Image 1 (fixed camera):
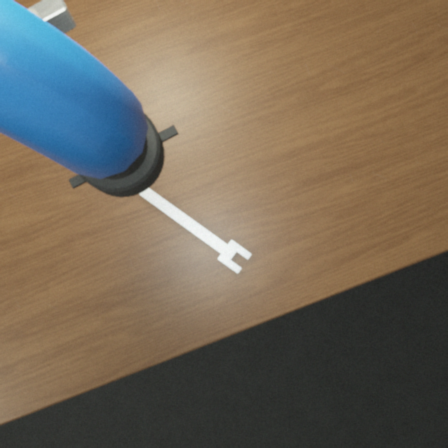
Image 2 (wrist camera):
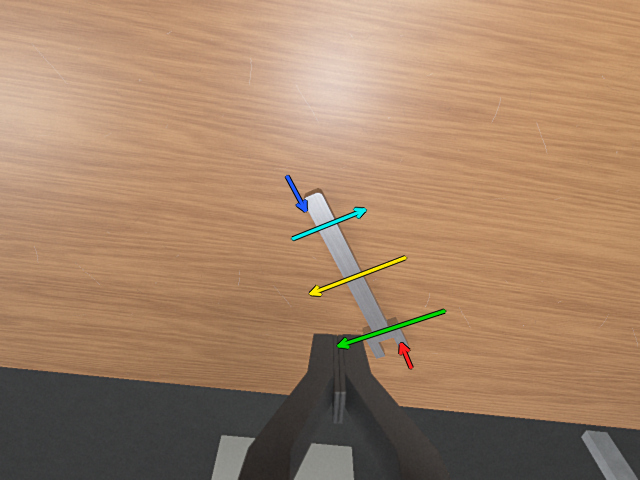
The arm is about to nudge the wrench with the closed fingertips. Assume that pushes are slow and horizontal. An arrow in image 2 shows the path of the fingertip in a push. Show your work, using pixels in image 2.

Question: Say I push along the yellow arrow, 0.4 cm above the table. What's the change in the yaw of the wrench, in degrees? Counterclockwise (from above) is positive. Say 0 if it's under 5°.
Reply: Center of mass: (360, 288)
Path: (404, 257) to (311, 293)
Looking along the push, its line passes 1.2 cm right of the center of mass.
Pushing on the right turns it counterclockwise.
Answer: 39
